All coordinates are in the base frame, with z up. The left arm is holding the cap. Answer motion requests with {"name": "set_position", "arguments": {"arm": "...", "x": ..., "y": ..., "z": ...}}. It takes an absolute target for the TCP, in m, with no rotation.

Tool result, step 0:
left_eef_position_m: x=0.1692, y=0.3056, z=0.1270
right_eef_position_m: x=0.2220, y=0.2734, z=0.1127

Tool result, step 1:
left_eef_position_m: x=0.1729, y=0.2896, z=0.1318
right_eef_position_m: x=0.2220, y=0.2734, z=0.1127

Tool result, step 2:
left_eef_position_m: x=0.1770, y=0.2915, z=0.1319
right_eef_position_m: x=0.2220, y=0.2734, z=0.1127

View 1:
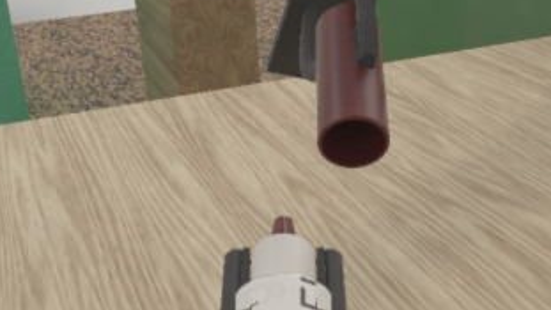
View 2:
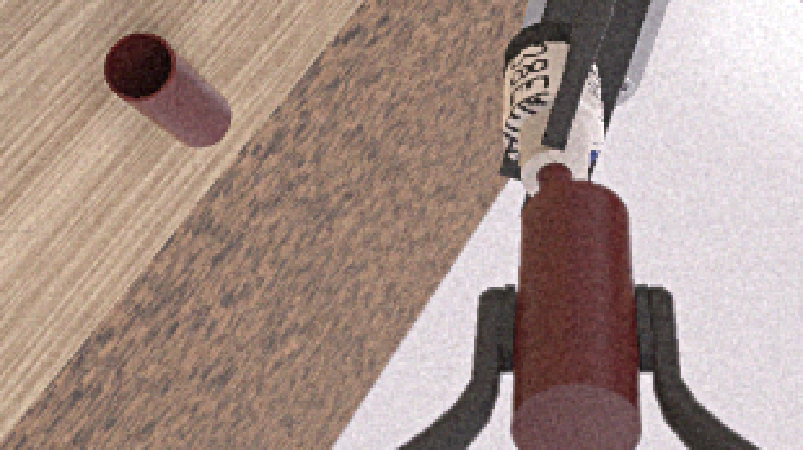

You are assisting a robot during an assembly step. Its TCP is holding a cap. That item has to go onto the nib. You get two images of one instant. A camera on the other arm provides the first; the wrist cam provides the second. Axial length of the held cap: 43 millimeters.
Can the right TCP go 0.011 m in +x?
{"name": "set_position", "arguments": {"arm": "right", "x": 0.2330, "y": 0.2734, "z": 0.1127}}
